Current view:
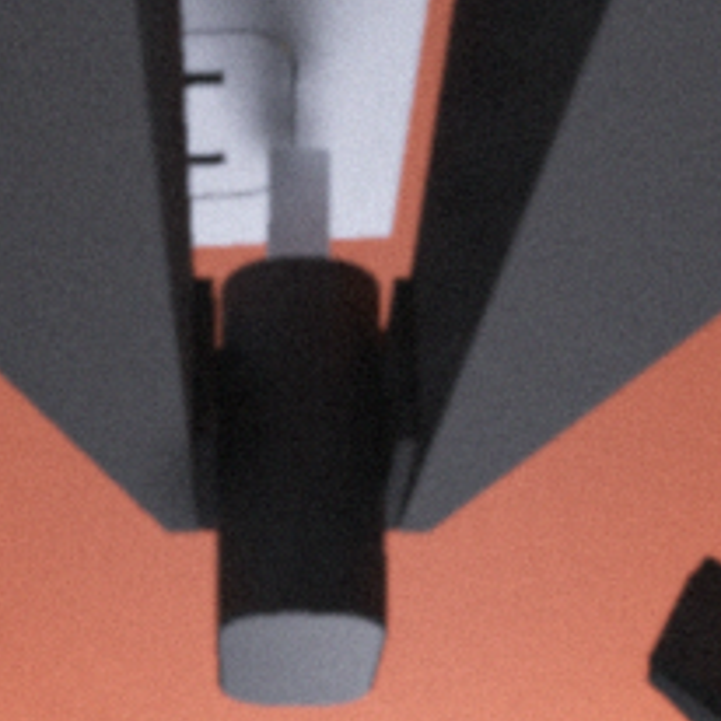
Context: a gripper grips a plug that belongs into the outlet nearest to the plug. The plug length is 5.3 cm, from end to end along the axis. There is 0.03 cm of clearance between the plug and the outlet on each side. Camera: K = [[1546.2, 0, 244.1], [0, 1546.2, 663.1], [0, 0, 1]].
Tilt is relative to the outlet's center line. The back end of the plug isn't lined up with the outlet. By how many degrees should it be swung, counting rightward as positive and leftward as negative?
+4°

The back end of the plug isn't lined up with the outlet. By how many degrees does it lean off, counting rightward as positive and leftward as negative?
-4°

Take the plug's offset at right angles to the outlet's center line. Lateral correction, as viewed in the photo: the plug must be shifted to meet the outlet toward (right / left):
Left

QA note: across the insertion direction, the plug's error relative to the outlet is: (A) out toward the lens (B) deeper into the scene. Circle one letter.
B

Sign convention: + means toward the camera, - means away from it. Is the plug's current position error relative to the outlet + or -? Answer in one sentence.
The error is -.

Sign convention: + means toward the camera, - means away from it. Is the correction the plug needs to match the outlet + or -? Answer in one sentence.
The correction is +.
